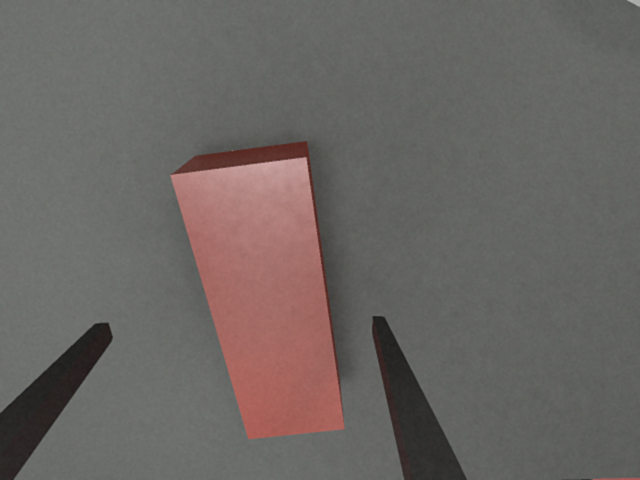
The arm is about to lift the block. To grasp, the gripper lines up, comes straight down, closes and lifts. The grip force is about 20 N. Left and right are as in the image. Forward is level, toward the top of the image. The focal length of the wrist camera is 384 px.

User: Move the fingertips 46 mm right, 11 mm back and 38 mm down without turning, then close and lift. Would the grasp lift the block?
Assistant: No.

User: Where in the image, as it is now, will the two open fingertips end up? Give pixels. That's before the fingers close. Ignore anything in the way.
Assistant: [252, 296] and [455, 291]

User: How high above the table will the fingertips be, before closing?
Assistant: 14 mm
